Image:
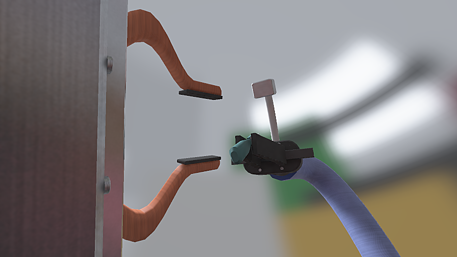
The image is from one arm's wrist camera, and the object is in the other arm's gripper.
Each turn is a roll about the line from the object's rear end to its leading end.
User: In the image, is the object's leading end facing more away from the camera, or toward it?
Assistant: toward

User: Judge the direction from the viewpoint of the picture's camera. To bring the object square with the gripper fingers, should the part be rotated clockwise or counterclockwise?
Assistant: clockwise

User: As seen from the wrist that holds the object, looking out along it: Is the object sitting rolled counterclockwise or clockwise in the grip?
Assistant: clockwise

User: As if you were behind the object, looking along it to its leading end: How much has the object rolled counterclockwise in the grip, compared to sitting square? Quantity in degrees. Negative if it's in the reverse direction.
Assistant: -10
